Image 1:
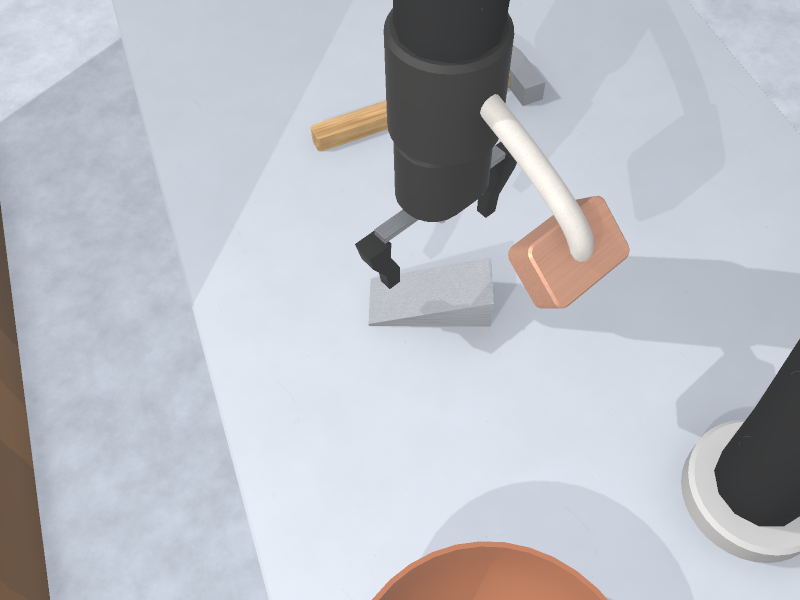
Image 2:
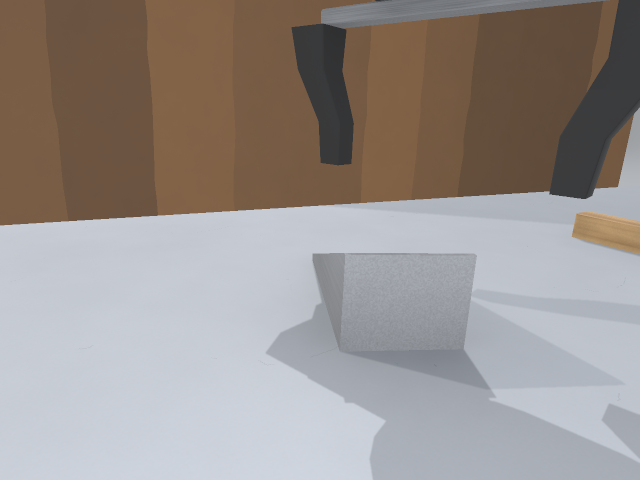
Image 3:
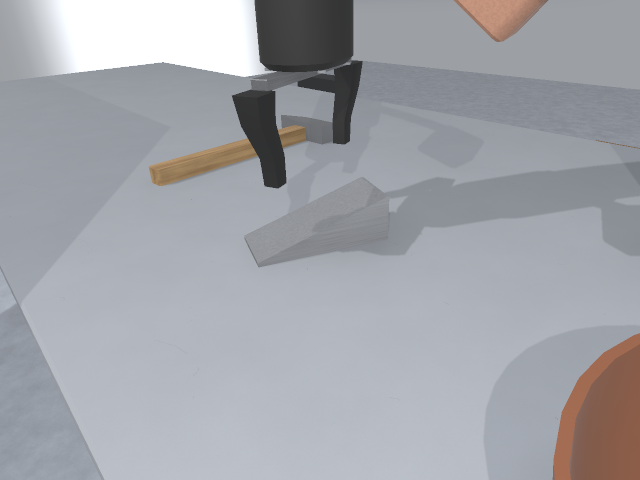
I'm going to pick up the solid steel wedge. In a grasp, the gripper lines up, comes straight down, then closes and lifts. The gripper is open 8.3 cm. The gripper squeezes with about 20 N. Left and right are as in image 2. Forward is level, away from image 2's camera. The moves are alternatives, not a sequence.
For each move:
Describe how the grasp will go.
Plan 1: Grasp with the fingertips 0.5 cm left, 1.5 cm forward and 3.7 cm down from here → It slips out of the fingers as they lift.
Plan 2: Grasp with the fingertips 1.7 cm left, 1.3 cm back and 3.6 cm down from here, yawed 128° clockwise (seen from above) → It's held firmly, and lifts cleanly.
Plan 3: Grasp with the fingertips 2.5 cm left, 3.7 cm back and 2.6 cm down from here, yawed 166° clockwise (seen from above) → It slips out as the fingers close.
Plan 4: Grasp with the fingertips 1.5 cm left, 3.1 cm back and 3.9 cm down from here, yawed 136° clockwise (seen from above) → It's held firmly, and lifts cleanly.
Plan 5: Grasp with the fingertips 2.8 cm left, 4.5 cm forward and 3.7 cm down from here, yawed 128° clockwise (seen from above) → The fingers miss it, and close on air.
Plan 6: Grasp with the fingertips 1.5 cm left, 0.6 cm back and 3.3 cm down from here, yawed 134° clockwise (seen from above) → It's held firmly, and lifts cleanly.
